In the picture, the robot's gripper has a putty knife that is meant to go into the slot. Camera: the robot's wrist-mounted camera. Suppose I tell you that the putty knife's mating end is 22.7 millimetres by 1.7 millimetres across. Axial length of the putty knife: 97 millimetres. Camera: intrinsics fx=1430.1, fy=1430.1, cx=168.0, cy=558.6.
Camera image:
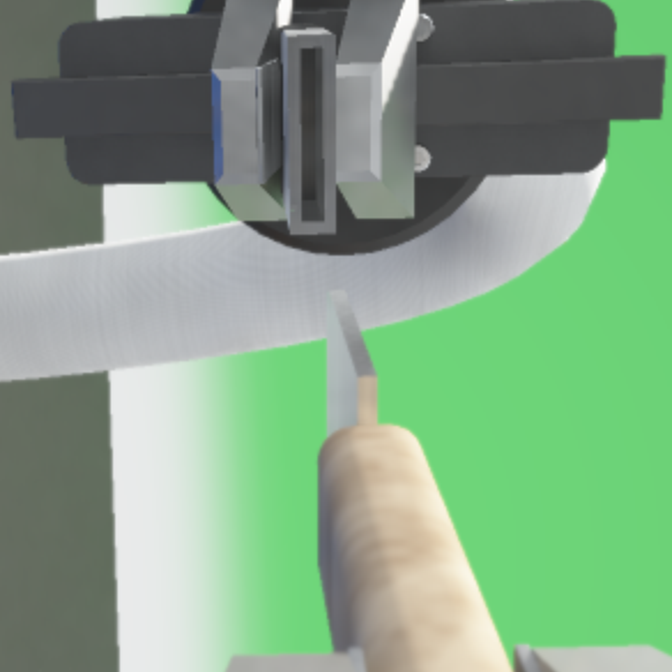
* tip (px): x=330, y=374
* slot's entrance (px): x=312, y=136
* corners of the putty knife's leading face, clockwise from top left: x=326, y=292, x=334, y=292, x=334, y=452, x=327, y=452
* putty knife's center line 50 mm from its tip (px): x=381, y=558
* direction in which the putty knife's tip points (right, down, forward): [0.02, -0.41, 0.91]
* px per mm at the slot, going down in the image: 7.2
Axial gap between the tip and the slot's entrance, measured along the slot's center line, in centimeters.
Hard to tell when looking along the axis: probably 4.30 to 6.50 cm. A look from the side would settle it.
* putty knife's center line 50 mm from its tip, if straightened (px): x=370, y=534
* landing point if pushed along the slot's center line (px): x=305, y=273
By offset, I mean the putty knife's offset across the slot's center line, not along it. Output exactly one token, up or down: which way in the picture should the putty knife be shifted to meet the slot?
up
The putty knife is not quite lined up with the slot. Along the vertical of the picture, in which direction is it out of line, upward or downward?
Downward
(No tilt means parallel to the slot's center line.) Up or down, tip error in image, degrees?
Up 2.3°
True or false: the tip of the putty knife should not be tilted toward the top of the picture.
True
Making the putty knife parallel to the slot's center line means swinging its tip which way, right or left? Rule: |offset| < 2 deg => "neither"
neither
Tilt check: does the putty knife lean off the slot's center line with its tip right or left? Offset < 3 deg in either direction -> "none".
none
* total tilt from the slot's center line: 2.5 deg
